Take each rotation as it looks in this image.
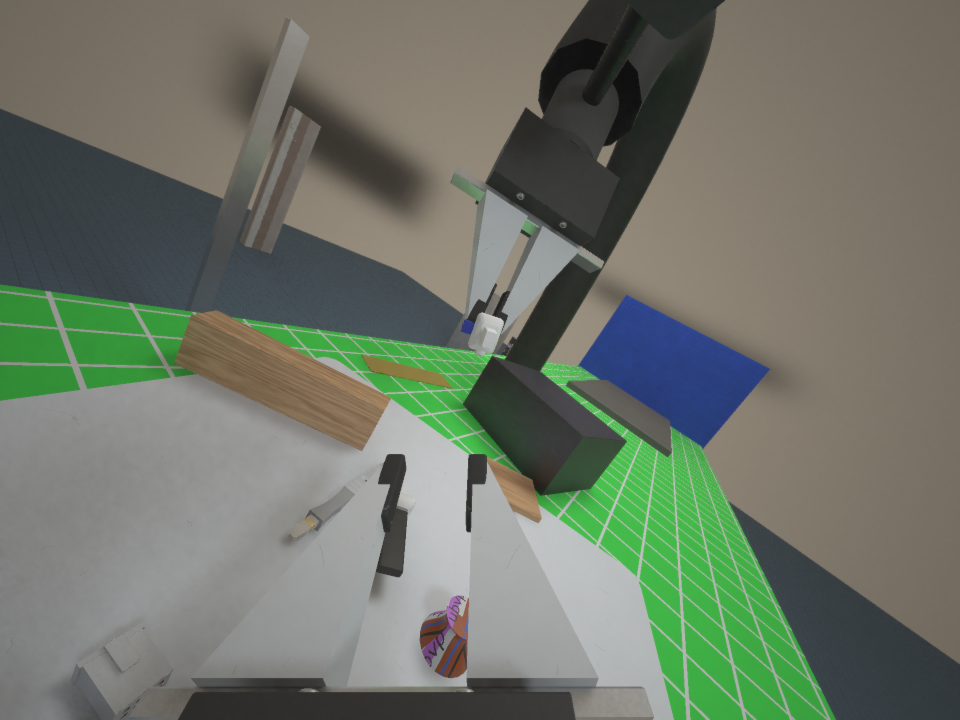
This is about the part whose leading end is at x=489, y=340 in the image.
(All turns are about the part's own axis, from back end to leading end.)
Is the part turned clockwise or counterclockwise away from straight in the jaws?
counterclockwise
